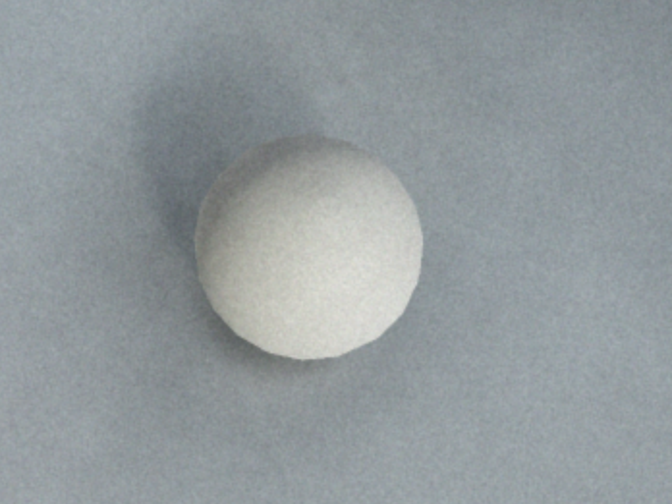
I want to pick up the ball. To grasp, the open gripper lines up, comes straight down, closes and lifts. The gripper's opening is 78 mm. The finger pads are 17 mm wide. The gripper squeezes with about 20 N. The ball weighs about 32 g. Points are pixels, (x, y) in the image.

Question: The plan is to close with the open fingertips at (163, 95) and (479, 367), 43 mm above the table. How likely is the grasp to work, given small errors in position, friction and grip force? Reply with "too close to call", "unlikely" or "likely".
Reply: unlikely
